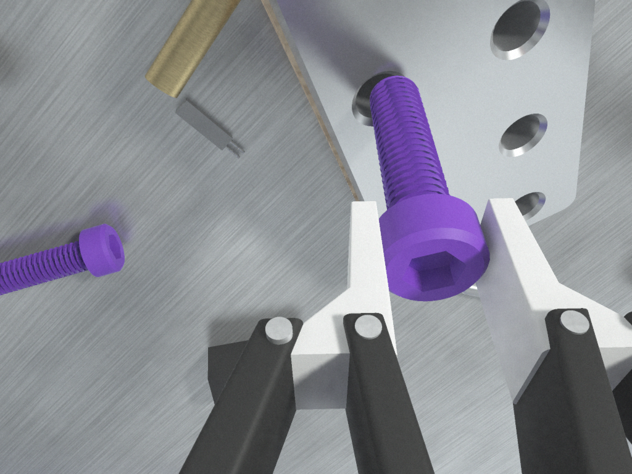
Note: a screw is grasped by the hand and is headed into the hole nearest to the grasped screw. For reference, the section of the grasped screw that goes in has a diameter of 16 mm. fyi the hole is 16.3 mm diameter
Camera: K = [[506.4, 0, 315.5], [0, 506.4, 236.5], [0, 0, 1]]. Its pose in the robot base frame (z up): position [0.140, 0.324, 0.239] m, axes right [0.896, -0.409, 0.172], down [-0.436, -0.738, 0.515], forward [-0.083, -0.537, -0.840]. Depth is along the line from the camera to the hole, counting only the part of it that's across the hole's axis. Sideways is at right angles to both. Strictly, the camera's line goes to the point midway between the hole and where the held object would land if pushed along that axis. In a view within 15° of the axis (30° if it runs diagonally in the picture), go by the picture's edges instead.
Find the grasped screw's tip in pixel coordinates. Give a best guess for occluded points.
(393, 97)

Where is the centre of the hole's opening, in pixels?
(381, 99)

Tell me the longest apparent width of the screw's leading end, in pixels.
47 px

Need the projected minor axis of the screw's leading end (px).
39 px

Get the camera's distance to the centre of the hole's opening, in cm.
17.0 cm

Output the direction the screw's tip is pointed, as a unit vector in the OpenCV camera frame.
[-0.02, -0.73, 0.68]

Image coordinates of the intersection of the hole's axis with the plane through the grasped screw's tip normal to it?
(385, 105)

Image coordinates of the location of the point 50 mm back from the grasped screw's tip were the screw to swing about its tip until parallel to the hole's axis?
(470, 204)

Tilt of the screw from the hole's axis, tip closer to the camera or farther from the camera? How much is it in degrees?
farther, 10.6°

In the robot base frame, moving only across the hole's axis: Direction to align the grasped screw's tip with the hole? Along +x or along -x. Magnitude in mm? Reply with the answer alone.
-x, 3 mm

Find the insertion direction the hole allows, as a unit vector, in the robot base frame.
[0.00, 0.31, -0.95]

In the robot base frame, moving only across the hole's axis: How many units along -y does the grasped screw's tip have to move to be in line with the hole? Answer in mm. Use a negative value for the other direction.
1

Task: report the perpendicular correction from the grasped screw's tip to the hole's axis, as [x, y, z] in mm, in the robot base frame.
[-3.4, -1.2, -0.4]

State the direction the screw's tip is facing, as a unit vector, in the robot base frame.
[0.24, 0.18, -0.95]

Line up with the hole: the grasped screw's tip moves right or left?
left

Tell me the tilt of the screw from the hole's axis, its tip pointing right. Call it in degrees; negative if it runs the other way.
12.0

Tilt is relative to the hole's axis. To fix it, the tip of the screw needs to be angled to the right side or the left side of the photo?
It needs to be angled to the left side.
